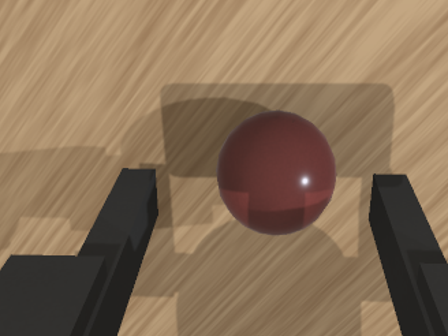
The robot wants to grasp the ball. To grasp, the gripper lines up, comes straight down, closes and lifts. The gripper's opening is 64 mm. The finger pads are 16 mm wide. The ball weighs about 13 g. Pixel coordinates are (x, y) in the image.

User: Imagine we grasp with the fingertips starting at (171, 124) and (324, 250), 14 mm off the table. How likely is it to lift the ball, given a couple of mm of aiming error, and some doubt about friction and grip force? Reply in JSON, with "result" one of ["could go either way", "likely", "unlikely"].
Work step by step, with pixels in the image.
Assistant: Way in: clear.
The fingers overlap it by 20 mm from their tips.
Width at the pads: 33 mm
Once gripped, the pads press on it about 20° from head-on.
Weight: about 13 g
Center of mass: (276, 170), 11 mm horizontally from the middle of where it's gripped
The pads can hold that.
Answer: {"result": "likely"}
